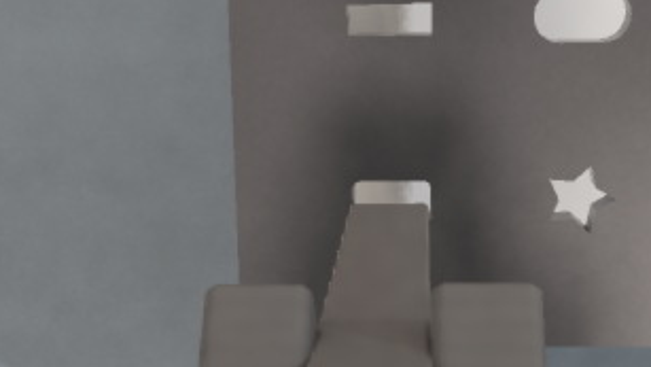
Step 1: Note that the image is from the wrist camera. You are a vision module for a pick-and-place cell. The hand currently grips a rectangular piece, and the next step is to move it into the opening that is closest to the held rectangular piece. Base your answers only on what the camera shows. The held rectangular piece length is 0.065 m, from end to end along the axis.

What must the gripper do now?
It's lined up and straight, so guide it straight in.
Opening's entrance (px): (391, 202)
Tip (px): (389, 223)
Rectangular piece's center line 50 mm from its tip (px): (373, 361)
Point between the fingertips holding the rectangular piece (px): (373, 314)
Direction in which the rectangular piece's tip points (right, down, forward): [0.09, -0.22, 0.97]
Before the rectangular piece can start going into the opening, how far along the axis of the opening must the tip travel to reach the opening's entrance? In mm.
Hard to tell when looking along the axis: roughly 0 to 17 mm. A side view would help.
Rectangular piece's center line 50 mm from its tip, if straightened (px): (373, 361)
